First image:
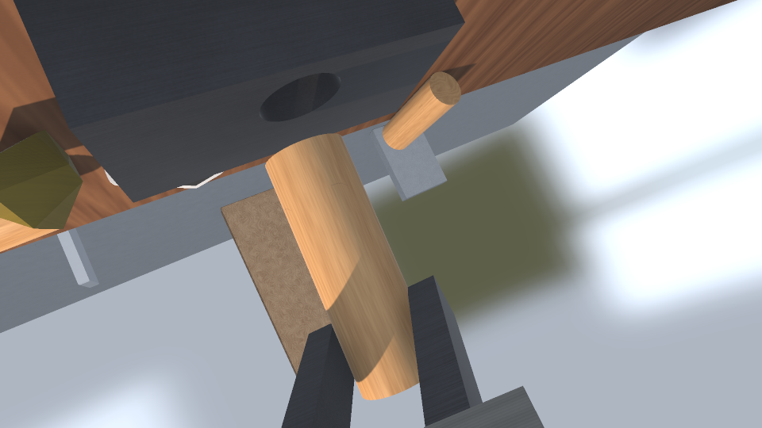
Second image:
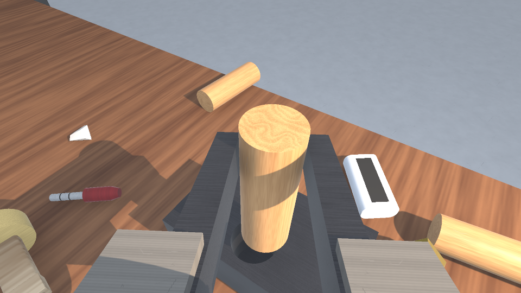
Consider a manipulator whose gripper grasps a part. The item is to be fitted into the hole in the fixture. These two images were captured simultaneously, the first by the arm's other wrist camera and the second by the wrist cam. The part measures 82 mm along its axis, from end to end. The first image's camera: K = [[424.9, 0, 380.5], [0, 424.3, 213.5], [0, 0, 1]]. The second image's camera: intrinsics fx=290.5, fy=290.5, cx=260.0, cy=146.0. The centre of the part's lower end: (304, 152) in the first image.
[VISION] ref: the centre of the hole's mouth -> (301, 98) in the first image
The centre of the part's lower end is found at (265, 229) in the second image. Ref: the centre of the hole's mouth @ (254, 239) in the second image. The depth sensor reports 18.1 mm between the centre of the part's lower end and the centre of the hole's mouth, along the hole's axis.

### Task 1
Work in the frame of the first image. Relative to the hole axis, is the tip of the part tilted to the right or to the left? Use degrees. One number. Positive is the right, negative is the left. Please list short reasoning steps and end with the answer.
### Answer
Tip at (304, 152)
50 mm back along its center line: (362, 287)
If it were straight, that would be at (368, 285)
The difference has a component of 6.3 px to the left
At about 3.01 px/mm, that's 6.3 / 3.01 = 2.1 mm
Its tail end leans asin(2.1 / 50) = 2° that way, so its tip points to the right
Answer: 2

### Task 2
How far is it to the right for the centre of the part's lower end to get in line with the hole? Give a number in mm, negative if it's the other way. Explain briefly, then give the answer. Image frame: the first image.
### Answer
Tip at (304, 152), hole at (301, 98)
Gap along the axis ≈ 18.1 mm
Pushed straight in, it lands at (282, 106)
Its miss has a component of 20.3 px to the left
Scale that way ≈ 2.89 px/mm
Offset = 20.3 / 2.89 = 7.0 mm
Answer: 7.0
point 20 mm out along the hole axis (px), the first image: (325, 149)
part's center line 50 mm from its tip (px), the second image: (269, 177)
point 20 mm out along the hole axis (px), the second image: (253, 223)
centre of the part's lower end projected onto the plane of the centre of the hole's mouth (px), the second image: (264, 243)

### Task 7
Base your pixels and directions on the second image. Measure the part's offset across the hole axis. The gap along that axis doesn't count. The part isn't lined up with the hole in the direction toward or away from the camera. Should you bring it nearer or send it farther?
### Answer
Farther
